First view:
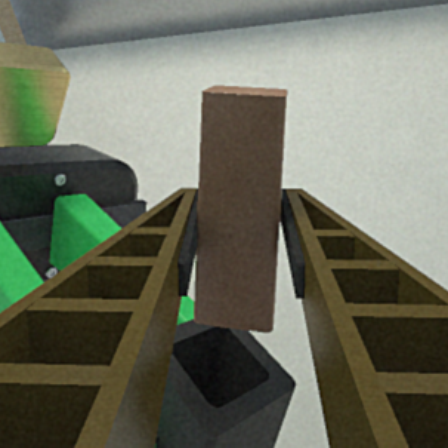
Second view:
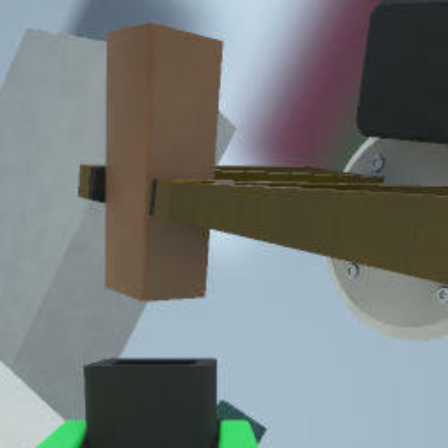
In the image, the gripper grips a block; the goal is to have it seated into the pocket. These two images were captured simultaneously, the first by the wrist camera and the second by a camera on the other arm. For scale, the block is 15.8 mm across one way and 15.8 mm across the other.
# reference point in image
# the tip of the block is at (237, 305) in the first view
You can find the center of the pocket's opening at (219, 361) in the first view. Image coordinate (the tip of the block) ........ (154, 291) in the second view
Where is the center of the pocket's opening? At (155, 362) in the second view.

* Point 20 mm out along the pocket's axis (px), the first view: (243, 282)
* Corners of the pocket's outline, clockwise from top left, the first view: (166, 346), (224, 322), (273, 377), (214, 411)
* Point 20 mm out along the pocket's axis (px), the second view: (153, 263)
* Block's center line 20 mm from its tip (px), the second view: (158, 187)
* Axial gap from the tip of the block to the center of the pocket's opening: 14 mm
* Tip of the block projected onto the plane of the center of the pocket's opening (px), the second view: (156, 362)
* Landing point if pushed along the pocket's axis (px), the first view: (219, 362)
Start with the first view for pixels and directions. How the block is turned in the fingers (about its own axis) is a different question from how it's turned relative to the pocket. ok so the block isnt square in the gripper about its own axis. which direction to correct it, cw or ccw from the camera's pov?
ccw
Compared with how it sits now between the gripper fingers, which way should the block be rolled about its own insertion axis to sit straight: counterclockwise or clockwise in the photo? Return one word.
counterclockwise
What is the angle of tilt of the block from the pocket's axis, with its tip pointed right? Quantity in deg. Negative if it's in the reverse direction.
13
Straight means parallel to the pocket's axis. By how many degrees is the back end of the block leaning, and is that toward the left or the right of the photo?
13°, toward the left.
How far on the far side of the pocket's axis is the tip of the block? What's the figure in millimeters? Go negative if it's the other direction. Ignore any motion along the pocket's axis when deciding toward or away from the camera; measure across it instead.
0
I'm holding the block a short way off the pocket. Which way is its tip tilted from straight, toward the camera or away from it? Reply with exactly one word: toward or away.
toward
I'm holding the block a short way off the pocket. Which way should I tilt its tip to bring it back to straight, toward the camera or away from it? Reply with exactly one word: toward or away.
away
